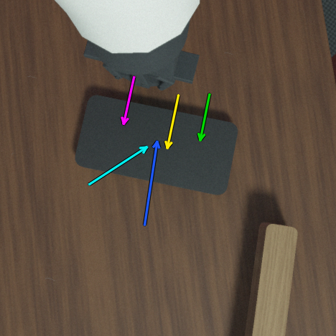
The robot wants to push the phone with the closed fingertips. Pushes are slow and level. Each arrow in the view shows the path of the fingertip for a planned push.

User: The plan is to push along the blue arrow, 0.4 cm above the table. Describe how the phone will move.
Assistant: It slides along with almost no turn.
